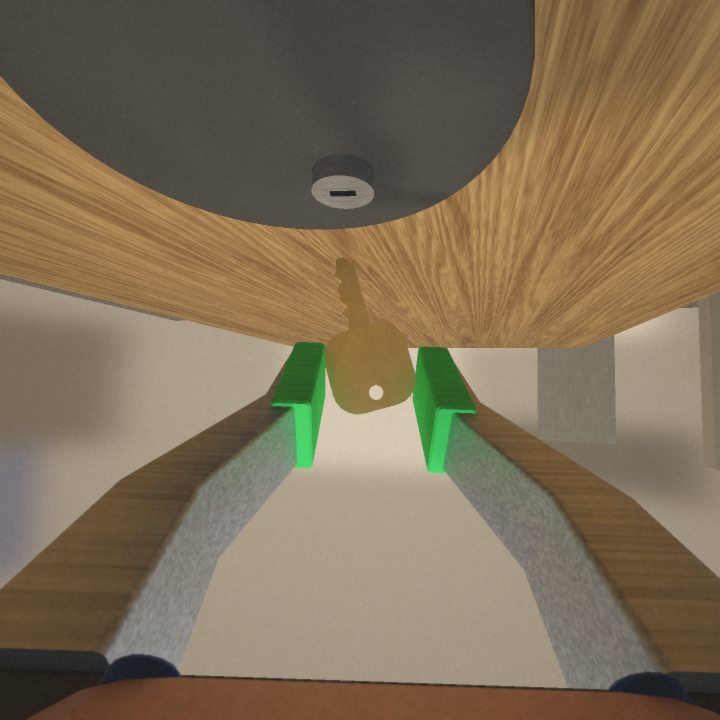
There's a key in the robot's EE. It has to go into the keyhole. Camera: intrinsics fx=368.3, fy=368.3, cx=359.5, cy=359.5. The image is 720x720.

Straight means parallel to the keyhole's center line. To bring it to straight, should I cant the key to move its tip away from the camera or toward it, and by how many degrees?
Tip toward the camera, 3°
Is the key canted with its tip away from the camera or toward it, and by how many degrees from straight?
Tip away from the camera, 3°
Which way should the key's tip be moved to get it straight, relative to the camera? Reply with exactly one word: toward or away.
toward
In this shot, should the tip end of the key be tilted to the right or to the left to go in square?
It should be tilted to the right.
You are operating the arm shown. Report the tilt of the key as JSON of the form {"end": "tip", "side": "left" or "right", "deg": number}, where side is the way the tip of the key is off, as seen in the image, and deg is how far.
{"end": "tip", "side": "left", "deg": 17}
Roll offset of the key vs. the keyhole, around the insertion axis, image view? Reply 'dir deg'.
cw 7
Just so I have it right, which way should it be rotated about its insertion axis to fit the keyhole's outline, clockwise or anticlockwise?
Anticlockwise
